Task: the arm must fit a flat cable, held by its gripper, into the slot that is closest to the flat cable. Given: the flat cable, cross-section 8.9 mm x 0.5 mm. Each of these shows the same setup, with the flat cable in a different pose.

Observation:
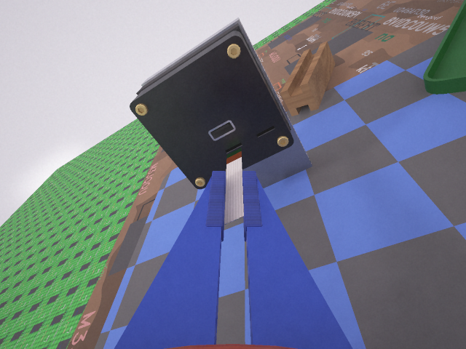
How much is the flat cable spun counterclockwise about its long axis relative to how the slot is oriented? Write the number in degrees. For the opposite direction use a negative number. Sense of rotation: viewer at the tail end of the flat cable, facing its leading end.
0

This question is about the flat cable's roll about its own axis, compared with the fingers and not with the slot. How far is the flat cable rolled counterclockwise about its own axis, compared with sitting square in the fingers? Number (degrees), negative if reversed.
30

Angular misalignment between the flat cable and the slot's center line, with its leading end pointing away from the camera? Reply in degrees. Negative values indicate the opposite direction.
1

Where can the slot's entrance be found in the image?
[233, 148]

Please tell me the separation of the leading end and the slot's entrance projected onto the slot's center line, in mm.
3.2 mm

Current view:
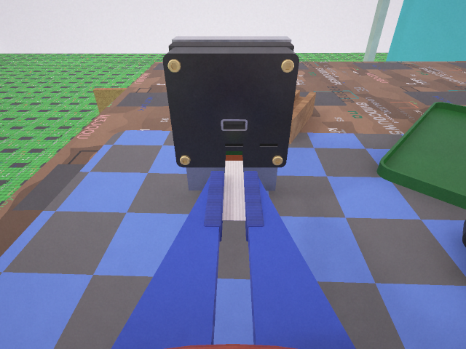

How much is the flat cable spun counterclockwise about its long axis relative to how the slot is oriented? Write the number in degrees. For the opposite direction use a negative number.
0

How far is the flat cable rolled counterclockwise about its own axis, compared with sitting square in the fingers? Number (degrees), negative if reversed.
0

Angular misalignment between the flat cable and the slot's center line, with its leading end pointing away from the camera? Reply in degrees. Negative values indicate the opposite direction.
0

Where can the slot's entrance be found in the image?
[234, 145]

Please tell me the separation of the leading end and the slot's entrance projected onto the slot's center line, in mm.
7.5 mm
